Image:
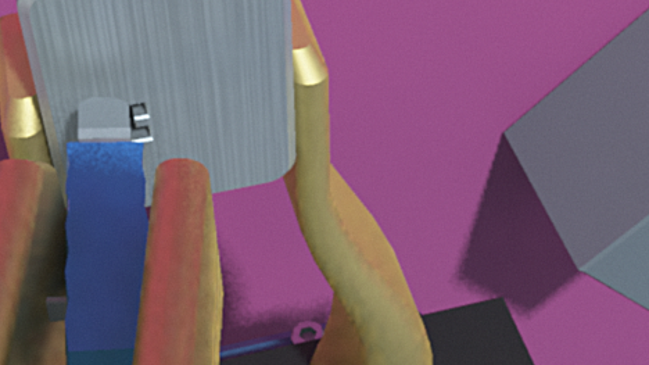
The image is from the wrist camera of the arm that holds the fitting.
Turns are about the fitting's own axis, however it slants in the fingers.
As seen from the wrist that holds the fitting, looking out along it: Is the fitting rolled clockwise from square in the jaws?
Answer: Yes
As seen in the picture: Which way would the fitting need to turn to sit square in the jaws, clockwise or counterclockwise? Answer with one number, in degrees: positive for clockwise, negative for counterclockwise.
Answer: -7
